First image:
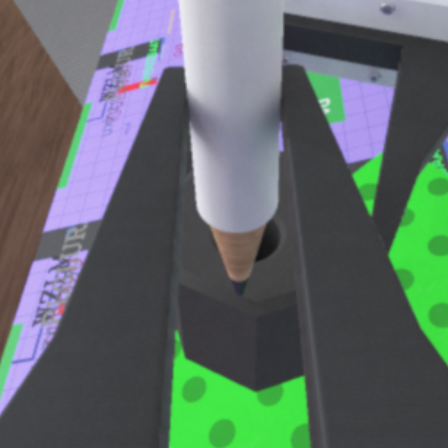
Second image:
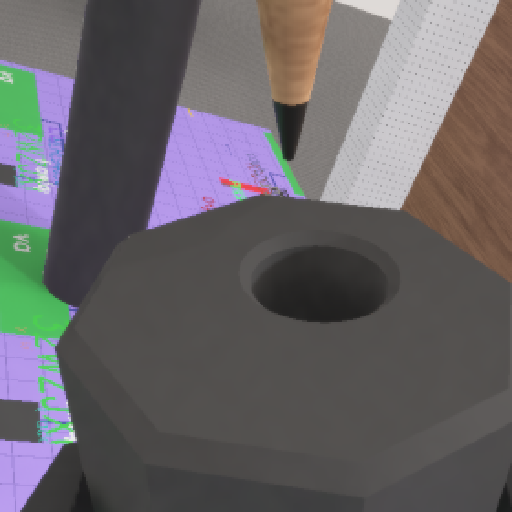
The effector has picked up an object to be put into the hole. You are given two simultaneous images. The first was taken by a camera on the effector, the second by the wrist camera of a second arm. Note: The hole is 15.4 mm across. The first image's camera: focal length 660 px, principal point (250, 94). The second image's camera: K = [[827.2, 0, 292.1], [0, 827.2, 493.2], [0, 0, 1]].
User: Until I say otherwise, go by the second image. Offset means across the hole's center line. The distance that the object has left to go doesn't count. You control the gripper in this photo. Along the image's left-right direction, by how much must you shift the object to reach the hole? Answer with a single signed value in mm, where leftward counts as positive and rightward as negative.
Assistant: -4.1 mm
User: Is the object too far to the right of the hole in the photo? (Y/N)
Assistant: N
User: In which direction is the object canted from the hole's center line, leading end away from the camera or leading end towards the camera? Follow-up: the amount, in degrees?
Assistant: 0 degrees
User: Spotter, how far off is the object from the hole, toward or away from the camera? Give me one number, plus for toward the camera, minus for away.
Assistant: -18.4 mm
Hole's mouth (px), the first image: (247, 232)
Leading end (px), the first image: (239, 292)
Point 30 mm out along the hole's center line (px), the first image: (247, 138)
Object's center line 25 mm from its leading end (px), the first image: (237, 214)
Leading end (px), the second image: (288, 157)
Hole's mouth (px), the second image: (319, 273)
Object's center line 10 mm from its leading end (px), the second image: (291, 71)
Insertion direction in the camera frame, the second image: [-0.03, 0.67, 0.74]
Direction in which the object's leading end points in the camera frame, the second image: [-0.04, 0.67, 0.74]
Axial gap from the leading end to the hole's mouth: 4.0 mm
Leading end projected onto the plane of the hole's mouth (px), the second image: (287, 188)
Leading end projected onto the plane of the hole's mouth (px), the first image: (240, 303)
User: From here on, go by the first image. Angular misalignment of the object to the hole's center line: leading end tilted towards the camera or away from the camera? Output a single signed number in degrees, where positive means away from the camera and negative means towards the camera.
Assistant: 0
